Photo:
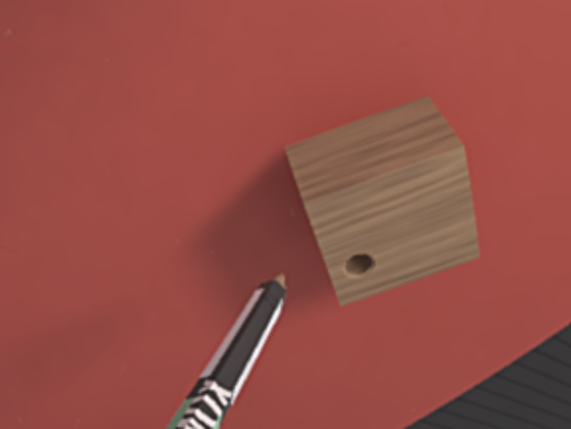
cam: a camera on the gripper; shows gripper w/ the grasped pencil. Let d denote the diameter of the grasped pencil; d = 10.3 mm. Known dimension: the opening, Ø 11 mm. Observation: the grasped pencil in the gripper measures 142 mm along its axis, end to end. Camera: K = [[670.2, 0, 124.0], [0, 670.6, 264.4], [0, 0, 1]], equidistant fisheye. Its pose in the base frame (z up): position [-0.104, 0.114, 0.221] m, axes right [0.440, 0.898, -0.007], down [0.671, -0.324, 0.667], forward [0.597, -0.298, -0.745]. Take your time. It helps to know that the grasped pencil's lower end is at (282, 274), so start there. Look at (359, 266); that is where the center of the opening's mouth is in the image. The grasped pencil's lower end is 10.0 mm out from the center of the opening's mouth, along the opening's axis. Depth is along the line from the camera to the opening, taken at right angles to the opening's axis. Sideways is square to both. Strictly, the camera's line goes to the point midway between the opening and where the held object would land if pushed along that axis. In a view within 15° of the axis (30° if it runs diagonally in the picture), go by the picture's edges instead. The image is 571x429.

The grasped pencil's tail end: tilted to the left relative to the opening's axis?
Yes
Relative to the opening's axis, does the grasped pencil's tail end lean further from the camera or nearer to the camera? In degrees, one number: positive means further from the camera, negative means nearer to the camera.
-29
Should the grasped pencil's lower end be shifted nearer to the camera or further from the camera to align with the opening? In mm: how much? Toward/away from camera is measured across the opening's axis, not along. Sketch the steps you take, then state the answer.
Leading end at (282, 274), opening at (359, 266)
Gap along the axis ≈ 10.0 mm
Pushed straight in, it lands at (278, 256)
Its miss has a component of 33.8 px nearer to the camera
Scale that way ≈ 1.91 px/mm
Offset = 33.8 / 1.91 = 17.7 mm
Final answer: Further, 17.7 mm
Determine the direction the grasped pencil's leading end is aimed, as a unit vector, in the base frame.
[0.49, 0.19, -0.85]
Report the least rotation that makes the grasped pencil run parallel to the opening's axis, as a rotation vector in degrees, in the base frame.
[-12, 29, 0]
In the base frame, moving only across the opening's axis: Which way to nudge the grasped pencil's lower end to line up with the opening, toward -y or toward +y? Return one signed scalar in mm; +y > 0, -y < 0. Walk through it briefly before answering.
Move to the right ≈ 28.3 mm, along [0.04, 1.00, 0.00]
Move further from the camera ≈ 17.7 mm, along [1.00, -0.04, 0.00]
y: 28.3 × 1.0 + 17.7 × -0.04 = 27.6 mm
Final answer: 27.6
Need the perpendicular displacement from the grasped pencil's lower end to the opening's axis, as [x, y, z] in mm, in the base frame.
[18.7, 27.6, 0.0]
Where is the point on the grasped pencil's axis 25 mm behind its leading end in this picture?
(269, 299)
